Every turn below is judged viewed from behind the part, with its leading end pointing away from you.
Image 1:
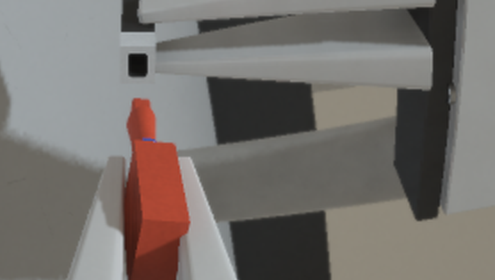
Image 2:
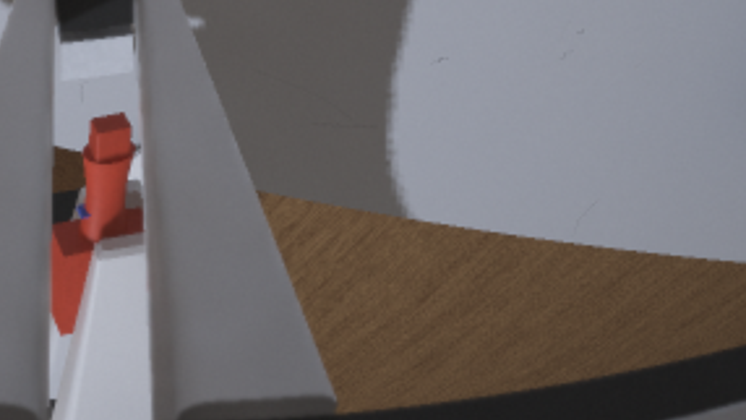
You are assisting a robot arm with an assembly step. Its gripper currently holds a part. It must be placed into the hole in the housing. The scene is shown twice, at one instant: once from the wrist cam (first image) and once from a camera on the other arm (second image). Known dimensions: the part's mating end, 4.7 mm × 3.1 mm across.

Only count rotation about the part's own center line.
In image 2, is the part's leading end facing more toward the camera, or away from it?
toward
